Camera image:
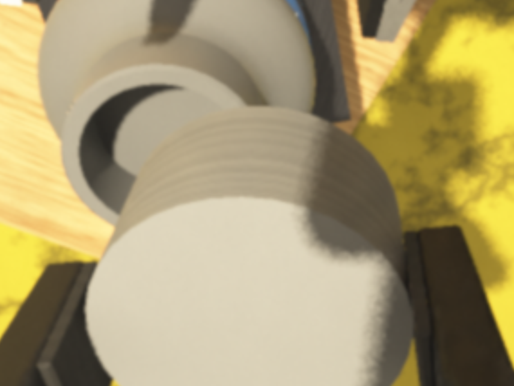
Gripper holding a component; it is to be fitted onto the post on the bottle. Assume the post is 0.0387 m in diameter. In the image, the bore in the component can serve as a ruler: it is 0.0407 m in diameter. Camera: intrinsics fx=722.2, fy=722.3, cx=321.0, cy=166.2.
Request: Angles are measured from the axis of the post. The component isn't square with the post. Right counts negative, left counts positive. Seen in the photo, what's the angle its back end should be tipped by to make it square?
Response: -5.9°

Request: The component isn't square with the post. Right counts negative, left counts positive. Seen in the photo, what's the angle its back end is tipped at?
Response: 5.9°

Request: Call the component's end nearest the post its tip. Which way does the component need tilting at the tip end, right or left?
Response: Left

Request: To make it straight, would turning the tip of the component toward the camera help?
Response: No

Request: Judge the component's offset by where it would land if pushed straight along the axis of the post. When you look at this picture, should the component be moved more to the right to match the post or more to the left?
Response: left
